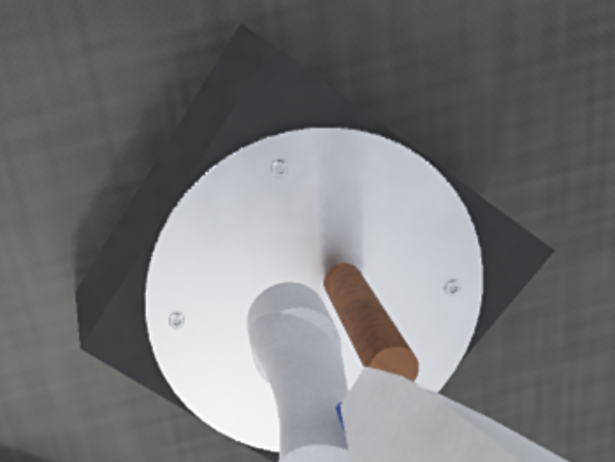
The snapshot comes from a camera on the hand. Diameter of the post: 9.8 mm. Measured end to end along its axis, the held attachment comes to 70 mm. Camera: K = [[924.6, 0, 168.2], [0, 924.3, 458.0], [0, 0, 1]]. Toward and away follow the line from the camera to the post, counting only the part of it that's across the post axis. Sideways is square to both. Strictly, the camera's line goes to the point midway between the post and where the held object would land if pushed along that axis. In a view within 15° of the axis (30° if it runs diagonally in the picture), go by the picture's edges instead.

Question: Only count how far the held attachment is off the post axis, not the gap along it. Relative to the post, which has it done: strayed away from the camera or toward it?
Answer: toward
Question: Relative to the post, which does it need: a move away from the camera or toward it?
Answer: away
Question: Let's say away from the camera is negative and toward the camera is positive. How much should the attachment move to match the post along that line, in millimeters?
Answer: -19.0 mm
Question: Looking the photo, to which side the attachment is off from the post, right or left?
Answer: Left
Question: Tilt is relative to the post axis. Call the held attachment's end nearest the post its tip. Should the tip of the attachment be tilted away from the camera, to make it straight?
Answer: No
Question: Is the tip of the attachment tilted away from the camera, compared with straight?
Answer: Yes
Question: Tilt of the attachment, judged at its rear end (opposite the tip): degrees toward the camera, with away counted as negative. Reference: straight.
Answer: 2.1°
